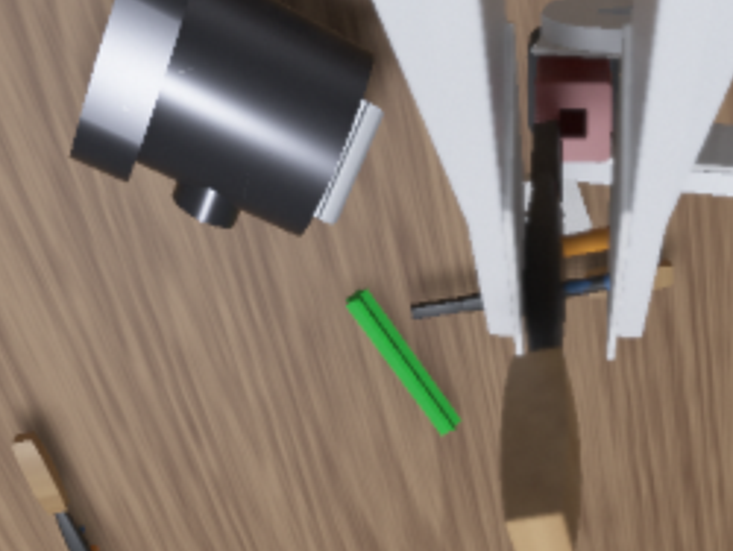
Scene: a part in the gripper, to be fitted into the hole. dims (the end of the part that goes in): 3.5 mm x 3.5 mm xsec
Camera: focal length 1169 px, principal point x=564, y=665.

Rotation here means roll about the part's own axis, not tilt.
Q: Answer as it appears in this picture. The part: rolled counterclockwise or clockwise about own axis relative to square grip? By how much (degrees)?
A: 12° counterclockwise
